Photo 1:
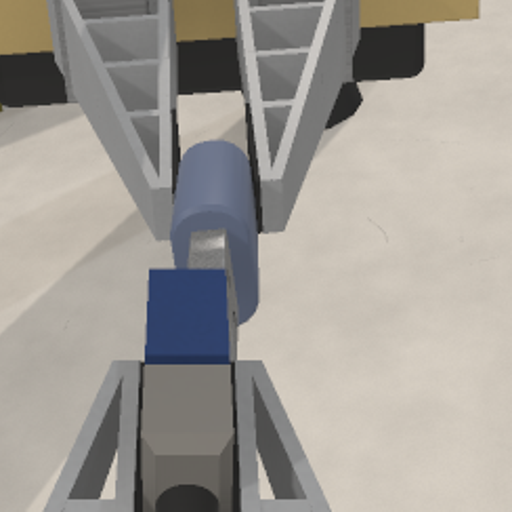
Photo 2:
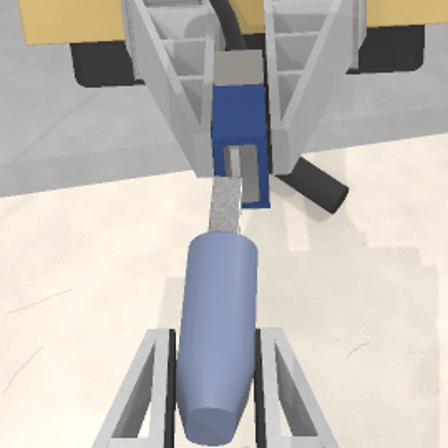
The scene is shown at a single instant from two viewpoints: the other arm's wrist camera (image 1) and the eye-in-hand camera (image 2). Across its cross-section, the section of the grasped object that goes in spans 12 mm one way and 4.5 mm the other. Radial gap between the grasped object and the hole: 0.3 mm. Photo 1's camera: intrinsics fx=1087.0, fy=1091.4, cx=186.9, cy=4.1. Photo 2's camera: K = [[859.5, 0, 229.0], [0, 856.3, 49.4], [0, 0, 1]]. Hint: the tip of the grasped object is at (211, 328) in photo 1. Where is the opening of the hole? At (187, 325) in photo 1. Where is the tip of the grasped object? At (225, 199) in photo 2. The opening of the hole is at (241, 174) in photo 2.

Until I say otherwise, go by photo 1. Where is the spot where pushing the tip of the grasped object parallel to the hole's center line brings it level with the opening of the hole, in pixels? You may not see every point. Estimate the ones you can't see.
(212, 344)
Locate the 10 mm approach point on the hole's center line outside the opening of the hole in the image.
(187, 267)
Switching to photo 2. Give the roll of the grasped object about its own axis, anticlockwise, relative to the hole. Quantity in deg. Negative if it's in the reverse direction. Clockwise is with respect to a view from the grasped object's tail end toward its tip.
-8.4
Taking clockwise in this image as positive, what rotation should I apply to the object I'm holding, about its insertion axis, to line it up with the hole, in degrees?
-8.4°
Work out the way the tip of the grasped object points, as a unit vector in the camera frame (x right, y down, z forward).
[0.05, -0.68, 0.73]
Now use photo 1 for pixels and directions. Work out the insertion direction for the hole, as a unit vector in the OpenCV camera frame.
[0.00, 0.43, -0.90]
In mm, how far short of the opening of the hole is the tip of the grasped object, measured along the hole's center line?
2.6 mm
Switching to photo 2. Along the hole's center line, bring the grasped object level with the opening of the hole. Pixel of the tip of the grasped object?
(225, 188)
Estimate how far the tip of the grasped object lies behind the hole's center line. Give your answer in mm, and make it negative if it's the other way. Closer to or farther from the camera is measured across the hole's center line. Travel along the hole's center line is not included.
3.0
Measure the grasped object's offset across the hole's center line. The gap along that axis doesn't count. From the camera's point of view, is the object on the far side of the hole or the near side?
The far side
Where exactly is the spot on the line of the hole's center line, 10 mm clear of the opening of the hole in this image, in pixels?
(242, 221)
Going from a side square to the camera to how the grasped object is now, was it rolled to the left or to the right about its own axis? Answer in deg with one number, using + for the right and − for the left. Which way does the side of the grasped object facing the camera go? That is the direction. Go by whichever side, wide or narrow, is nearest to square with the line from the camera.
1.9
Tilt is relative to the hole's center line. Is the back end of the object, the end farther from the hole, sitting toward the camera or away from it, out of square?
Away from it
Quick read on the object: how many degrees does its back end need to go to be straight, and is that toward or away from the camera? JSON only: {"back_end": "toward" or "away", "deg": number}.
{"back_end": "toward", "deg": 6.5}
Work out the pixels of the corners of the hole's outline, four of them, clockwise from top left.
(222, 146), (256, 144), (260, 201), (228, 203)
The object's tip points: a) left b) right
b
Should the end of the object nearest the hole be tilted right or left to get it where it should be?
left
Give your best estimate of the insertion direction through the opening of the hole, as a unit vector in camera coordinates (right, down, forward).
[0.00, -0.59, 0.81]
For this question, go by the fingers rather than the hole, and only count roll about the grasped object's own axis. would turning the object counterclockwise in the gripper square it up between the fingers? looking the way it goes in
yes
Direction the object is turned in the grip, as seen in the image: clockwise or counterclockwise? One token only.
clockwise
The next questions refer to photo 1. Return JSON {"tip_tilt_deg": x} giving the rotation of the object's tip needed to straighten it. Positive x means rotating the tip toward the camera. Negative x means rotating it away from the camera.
{"tip_tilt_deg": -6.4}
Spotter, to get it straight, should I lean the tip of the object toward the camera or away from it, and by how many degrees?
Away from the camera, 6.4°
